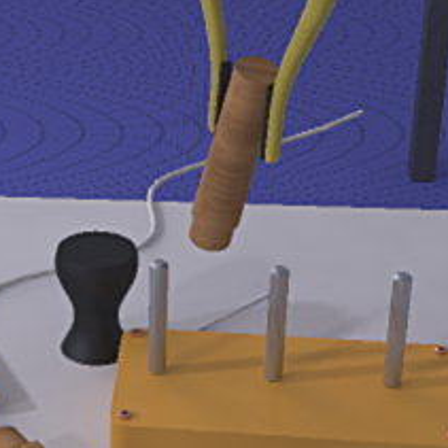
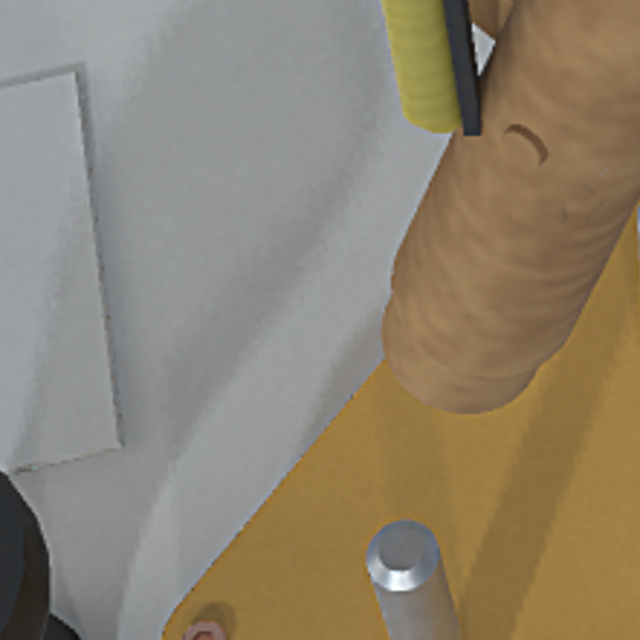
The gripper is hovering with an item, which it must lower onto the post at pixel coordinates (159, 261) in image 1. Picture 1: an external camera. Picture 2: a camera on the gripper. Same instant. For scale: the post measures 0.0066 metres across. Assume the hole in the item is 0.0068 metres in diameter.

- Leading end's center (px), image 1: (209, 237)
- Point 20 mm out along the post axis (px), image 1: (161, 209)
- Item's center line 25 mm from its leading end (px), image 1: (225, 183)
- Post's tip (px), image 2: (401, 549)
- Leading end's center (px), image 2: (461, 338)
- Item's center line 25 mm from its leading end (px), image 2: (525, 208)
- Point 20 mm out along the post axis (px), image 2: (375, 458)
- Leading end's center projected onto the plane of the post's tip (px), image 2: (468, 374)
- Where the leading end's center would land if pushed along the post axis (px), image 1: (208, 256)
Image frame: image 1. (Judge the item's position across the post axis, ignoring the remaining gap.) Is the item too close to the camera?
No.
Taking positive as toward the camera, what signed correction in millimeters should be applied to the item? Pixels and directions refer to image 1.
+5.0 mm
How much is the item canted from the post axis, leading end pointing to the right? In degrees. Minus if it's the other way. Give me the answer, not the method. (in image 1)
-10
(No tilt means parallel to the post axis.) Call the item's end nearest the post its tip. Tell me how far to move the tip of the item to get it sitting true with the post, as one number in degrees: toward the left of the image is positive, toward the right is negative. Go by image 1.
-10°
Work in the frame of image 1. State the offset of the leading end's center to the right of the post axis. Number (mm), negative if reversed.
16.9
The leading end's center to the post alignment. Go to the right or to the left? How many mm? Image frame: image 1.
16.9 mm left
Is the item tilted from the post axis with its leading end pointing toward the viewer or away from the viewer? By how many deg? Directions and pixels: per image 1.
14° away
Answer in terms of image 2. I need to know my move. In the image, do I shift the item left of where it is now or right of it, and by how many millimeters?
Left of it, 9.6 mm
